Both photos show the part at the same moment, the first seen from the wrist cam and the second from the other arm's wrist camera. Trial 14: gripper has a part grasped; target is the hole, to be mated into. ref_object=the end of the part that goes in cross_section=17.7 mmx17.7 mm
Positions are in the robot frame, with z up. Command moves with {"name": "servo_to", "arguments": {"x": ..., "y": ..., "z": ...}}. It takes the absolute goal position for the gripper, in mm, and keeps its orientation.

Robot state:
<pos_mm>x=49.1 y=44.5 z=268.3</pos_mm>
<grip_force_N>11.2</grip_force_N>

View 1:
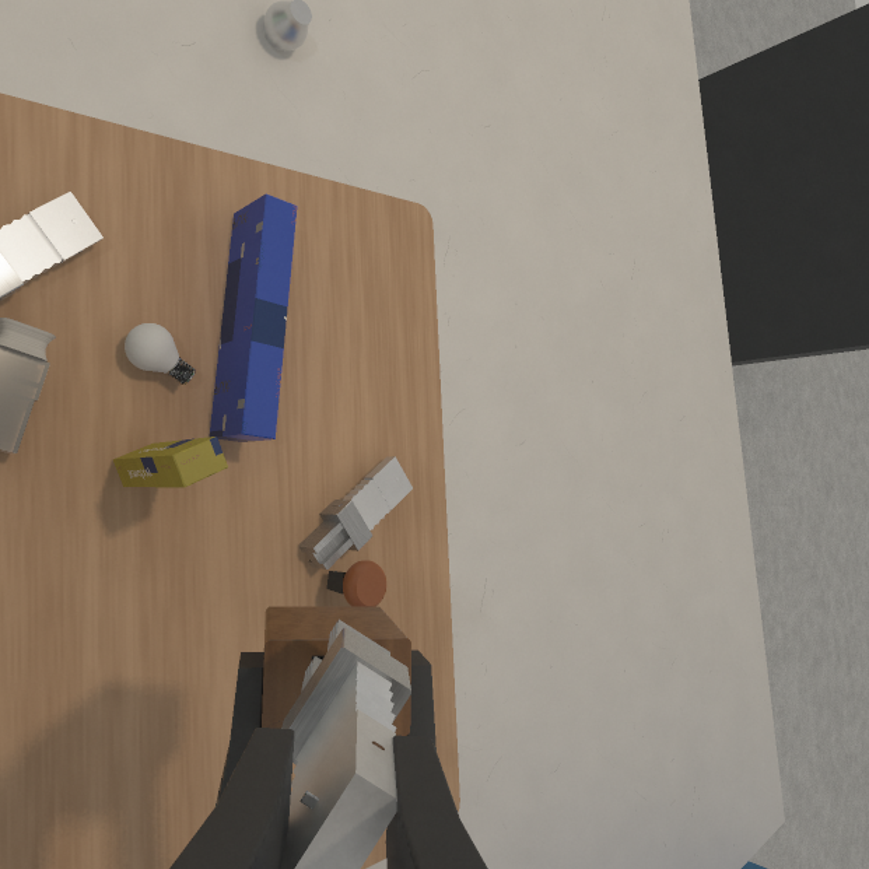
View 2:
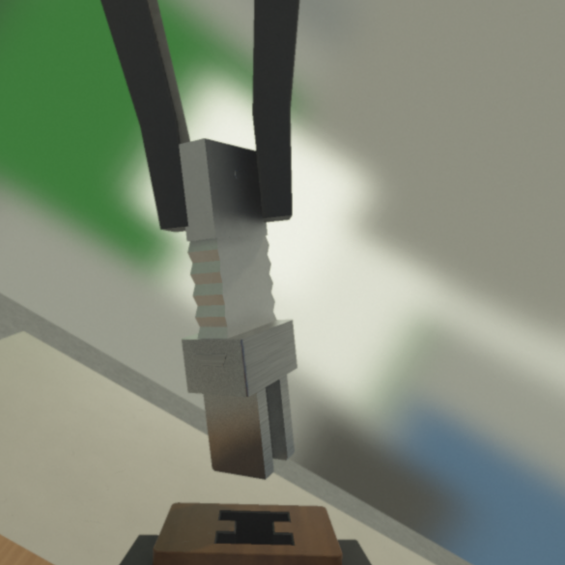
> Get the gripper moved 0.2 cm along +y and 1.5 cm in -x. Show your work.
Now at x=49.1 y=44.5 z=268.3
Move by x=-15.0 y=2.0 z=0.0
x: 49.1 - 15.0 = 34.1
y: 44.5 + 2.0 = 46.5
z: 268.3 + 0.0 = 268.3
Answer: {"name": "servo_to", "arguments": {"x": 34.1, "y": 46.5, "z": 268.3}}
